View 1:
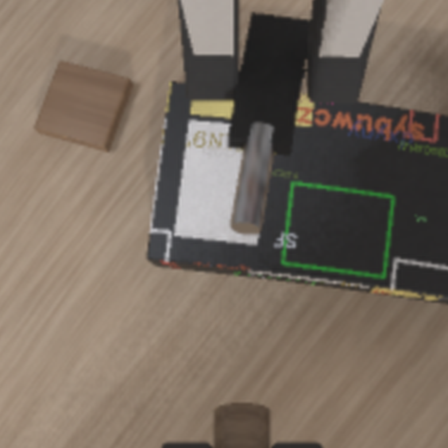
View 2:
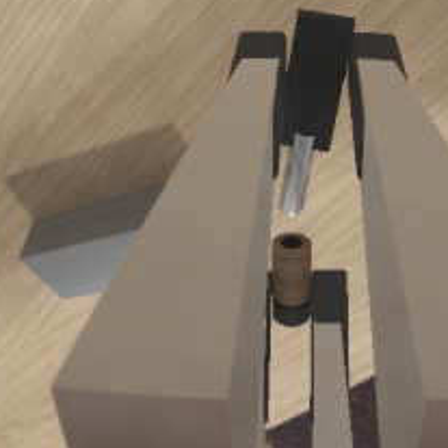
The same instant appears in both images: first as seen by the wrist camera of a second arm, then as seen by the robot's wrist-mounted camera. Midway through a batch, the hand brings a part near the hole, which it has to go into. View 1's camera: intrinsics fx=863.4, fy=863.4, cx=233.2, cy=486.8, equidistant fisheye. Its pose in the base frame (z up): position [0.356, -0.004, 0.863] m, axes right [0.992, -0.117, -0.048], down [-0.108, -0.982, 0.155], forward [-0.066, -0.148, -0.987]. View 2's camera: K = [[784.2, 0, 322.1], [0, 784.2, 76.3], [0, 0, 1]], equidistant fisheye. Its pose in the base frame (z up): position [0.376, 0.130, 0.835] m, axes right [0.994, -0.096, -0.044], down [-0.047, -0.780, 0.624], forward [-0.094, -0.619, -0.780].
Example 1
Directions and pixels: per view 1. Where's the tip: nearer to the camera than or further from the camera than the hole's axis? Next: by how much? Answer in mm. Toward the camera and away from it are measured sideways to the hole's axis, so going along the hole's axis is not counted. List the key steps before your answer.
View 1: tip at x=245, y=228, hole at x=241, y=408
View 2: tip at x=290, y=208, hole at x=291, y=242
Let g be the gap along the axis, d the offset away from view 1's camera, and s the offset to the right in view 1
s ≈ 0.6 mm
In view 1 it looks 27.6 mm out along the axis: 0.98 g - 0.22 d = 27.6
In view 2 it looks 6.8 mm out along the axis: 0.82 g + 0.57 d - 0.02 s = 6.8
Solving: g = 23.3 mm, d = -21.6 mm
Answer: Nearer, 21.6 mm
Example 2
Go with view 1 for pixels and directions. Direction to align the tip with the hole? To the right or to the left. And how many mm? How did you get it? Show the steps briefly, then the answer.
Tip at x=245, y=228, hole at x=241, y=408
Gap along the axis ≈ 23.4 mm
Pushed straight in, it lands at x=245, y=375
Its miss has a component of 4.1 px to the right
Scale that way ≈ 6.34 px/mm
Offset = 4.1 / 6.34 = 0.6 mm
Answer: Left, 0.6 mm
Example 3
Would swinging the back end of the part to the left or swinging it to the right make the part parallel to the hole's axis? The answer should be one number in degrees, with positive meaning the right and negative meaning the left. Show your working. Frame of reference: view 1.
Tip at x=245, y=228
30 mm back along its center line: x=272, y=70
If it were straight, that would be at x=244, y=69
The difference has a component of 28.0 px to the right
At about 6.05 px/mm, that's 28.0 / 6.05 = 4.6 mm
Its back end leans asin(4.6 / 30) = 9° that way, so its tip points to the left
Answer: -9
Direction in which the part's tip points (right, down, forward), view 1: [-0.15, 0.98, -0.12]
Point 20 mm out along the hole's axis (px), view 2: x=291, y=169
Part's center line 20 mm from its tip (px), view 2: x=307, y=119
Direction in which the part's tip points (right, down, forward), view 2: [-0.17, 0.91, 0.38]
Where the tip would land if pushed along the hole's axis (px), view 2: x=290, y=300
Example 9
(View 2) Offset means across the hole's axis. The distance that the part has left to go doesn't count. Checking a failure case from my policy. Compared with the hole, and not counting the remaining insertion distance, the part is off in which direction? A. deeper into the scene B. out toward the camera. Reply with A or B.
B
